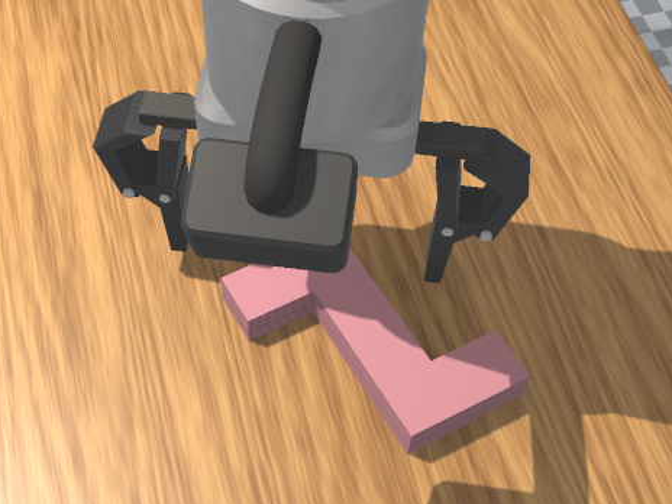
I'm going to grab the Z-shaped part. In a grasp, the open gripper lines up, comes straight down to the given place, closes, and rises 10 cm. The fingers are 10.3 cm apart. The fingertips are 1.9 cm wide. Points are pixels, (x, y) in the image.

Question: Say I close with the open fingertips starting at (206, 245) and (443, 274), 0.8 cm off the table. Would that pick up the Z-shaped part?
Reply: No
